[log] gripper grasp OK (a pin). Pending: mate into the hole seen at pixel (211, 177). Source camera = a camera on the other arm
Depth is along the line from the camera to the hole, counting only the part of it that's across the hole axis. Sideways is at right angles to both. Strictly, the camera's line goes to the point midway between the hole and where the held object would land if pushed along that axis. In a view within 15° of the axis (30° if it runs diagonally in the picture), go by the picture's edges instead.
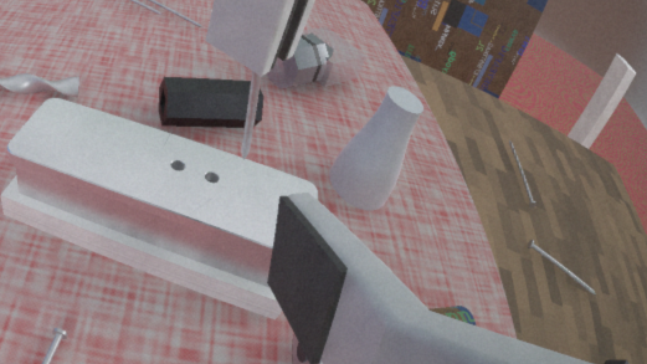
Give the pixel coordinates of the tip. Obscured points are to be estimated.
(243, 159)

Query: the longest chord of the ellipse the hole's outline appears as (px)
15 px

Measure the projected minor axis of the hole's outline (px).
10 px

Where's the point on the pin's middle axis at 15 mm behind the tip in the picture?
(250, 120)

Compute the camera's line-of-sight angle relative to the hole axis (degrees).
46°

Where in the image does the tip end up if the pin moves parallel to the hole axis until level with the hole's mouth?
(228, 199)

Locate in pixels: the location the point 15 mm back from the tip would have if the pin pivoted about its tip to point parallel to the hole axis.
(258, 118)

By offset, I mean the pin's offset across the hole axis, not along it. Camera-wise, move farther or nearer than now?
Farther

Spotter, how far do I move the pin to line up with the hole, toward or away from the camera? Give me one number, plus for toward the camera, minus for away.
-6.6 mm

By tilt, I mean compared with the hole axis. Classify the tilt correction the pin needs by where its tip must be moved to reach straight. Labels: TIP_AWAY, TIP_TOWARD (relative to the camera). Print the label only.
TIP_TOWARD

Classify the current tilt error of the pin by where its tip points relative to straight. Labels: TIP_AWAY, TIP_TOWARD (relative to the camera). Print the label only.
TIP_AWAY

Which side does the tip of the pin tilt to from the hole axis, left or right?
Right

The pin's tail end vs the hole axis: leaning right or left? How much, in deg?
Left, 7°

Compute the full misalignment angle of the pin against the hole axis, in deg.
10°
